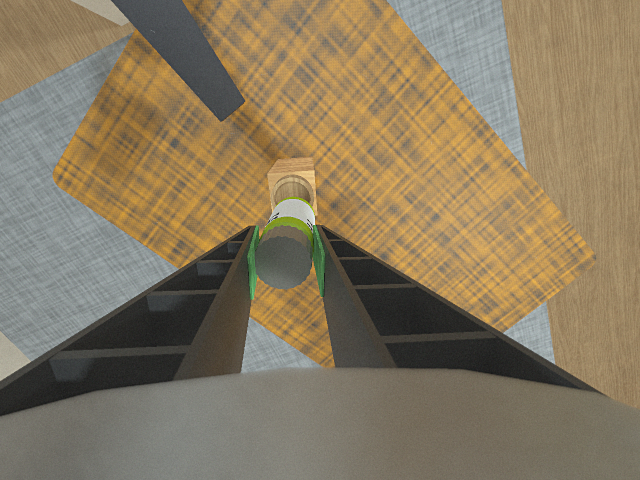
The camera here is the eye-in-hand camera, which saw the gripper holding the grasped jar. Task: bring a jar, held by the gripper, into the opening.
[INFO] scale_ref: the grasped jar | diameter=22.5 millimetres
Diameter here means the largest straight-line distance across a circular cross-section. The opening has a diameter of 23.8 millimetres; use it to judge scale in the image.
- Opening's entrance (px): [292, 199]
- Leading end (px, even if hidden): [294, 216]
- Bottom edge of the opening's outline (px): [292, 216]
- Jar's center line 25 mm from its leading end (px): [290, 231]
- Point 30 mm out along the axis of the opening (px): [290, 212]
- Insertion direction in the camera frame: [-0.03, -0.38, 0.93]
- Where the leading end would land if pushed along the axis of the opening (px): [296, 198]
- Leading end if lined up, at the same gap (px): [289, 216]
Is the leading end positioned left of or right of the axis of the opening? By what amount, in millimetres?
2.7 mm right
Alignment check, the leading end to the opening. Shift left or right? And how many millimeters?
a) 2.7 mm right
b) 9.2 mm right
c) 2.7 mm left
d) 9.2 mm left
c
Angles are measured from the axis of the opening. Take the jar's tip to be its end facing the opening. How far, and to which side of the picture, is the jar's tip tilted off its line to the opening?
2° to the right
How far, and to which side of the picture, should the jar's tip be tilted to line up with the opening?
2° to the left
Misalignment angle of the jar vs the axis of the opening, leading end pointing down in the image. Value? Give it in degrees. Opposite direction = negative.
0
